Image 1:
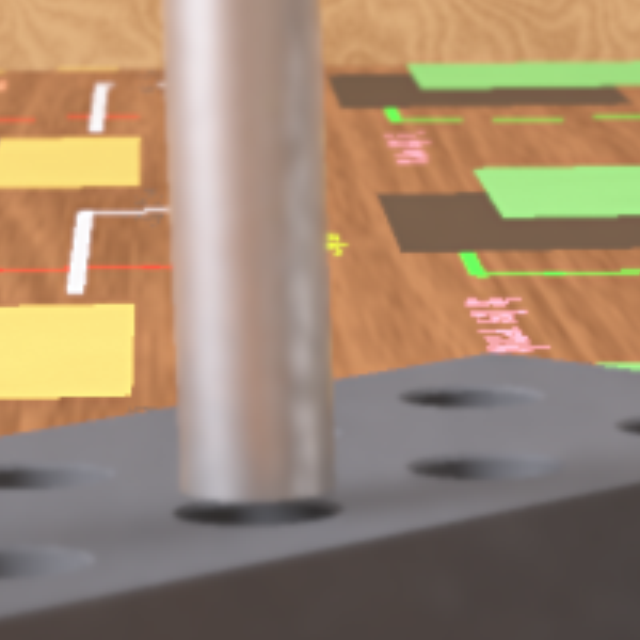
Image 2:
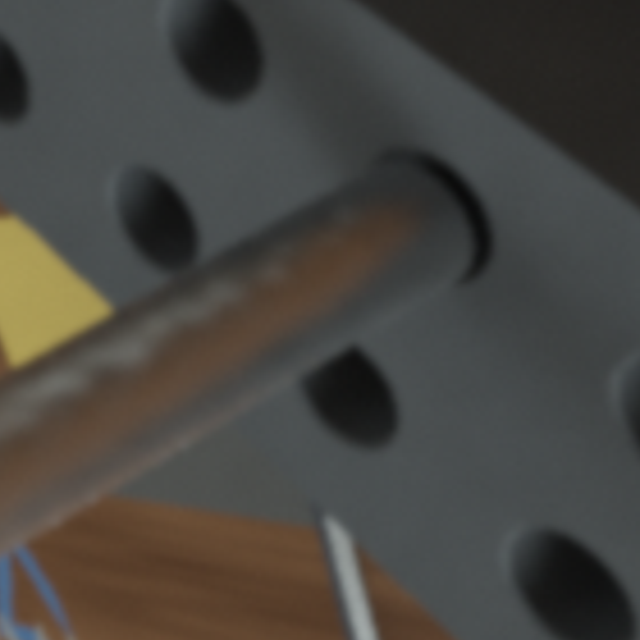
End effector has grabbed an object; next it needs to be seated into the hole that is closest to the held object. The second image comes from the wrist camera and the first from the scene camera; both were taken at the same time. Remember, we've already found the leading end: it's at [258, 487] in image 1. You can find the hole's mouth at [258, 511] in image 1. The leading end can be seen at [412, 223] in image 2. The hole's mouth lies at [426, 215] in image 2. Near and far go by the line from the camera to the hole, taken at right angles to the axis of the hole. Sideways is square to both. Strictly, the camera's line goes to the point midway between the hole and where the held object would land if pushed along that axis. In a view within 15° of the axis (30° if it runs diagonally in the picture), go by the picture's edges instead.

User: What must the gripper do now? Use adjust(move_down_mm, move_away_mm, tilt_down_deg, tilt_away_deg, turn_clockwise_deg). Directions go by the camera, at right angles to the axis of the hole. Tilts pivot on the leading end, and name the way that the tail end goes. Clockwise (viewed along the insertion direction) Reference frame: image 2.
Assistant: adjust(0.0, 0.1, 0, 0, 0)
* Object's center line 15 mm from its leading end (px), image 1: [248, 212]
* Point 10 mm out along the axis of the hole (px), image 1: [252, 329]
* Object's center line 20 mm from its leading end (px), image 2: [173, 363]
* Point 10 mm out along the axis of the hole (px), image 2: [311, 282]
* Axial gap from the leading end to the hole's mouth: 1 mm
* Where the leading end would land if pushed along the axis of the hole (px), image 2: [427, 215]
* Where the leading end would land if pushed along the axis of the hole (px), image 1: [259, 511]
